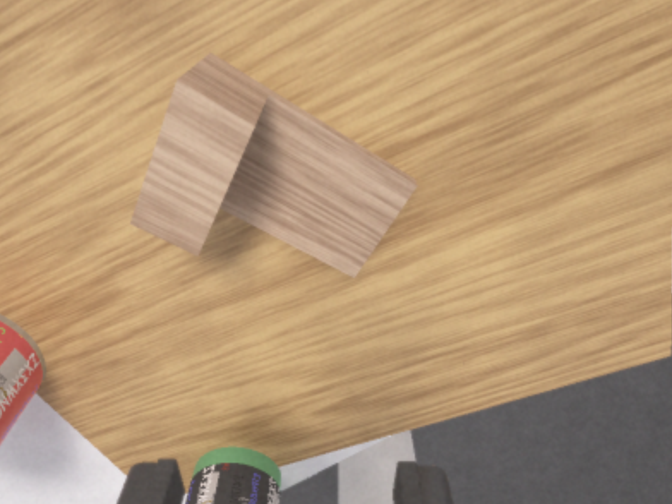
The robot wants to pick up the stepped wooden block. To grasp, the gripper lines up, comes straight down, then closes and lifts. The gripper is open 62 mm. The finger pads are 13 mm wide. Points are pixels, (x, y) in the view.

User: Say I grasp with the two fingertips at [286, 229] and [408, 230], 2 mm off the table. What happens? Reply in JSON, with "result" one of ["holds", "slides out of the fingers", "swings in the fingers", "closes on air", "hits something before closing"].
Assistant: {"result": "hits something before closing"}
